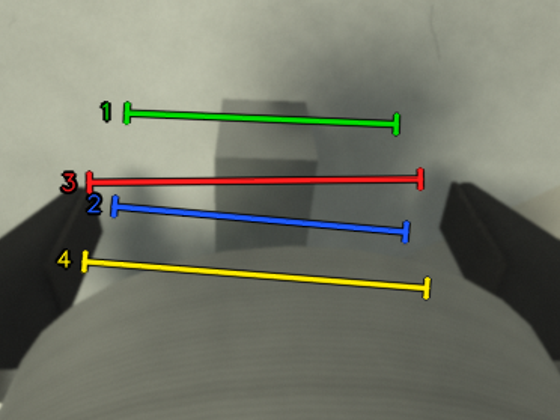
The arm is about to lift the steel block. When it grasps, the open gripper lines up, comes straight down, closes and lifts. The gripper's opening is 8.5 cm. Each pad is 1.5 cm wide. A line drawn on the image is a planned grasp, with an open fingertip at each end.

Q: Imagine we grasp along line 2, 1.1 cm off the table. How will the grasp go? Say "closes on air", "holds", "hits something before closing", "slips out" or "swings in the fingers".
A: holds
